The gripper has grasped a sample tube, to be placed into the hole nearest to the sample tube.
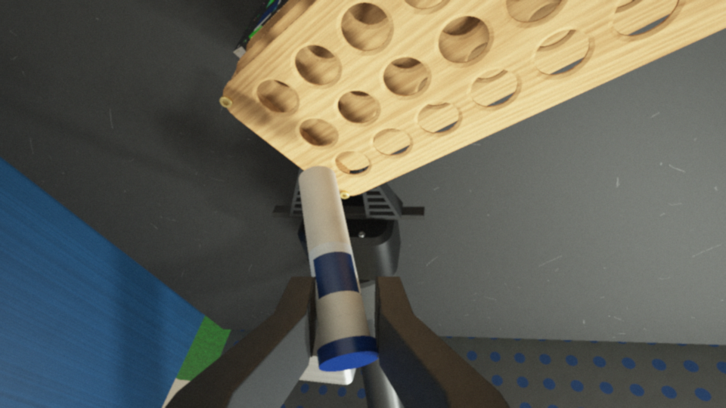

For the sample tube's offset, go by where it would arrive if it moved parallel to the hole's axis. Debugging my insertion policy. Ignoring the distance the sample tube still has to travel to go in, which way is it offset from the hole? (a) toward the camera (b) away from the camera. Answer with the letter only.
b

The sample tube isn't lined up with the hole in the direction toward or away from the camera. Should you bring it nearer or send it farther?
Nearer

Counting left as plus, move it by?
4.9 mm

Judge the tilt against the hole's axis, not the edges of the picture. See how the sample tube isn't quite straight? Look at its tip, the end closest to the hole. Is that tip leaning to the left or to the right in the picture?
Left
